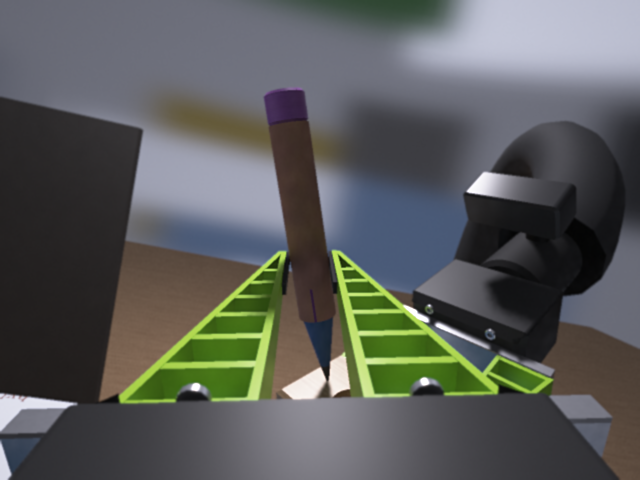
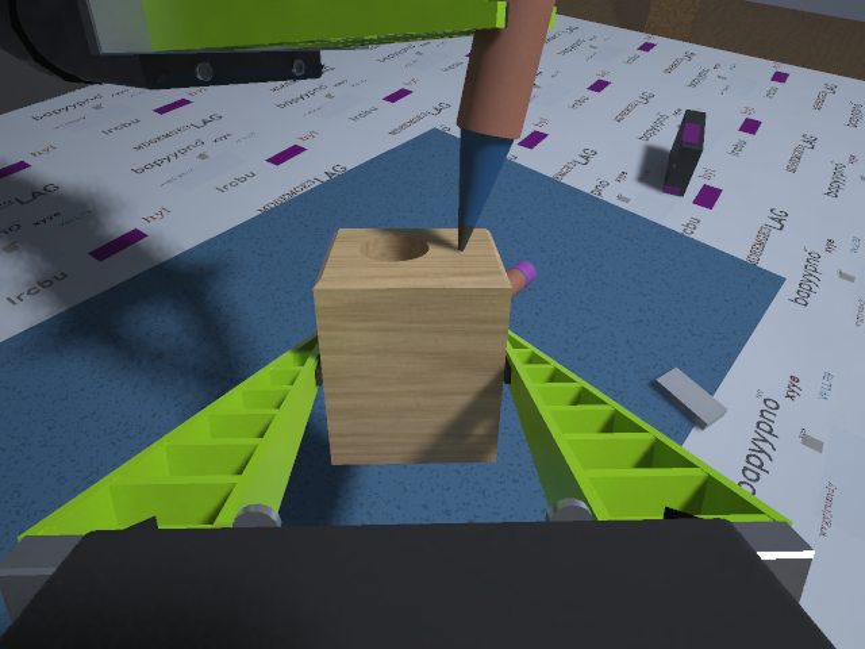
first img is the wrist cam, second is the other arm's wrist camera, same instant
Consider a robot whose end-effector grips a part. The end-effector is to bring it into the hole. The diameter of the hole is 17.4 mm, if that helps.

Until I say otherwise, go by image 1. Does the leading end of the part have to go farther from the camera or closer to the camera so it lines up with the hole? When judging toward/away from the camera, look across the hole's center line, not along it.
closer
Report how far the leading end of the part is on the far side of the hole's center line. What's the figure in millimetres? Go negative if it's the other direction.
13.1
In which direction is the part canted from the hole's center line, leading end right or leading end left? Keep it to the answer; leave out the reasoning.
right
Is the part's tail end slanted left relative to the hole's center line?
yes
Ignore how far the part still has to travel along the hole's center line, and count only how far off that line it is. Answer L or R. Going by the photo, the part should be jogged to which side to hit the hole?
R
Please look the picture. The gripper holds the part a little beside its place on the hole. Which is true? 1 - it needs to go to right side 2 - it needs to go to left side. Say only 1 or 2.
1
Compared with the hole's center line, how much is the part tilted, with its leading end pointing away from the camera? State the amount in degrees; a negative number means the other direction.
-6
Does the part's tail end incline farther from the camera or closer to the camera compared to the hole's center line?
farther
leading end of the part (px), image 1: (327, 379)
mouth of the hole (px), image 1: (353, 404)
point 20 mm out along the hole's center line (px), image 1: (354, 358)
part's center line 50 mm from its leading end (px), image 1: (309, 261)
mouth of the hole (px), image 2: (394, 248)
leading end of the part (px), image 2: (460, 250)
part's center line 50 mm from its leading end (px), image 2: (512, 21)
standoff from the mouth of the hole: 0.3 mm
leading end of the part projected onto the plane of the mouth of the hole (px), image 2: (460, 251)
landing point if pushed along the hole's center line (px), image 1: (327, 380)
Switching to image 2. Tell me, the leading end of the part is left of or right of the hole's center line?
right
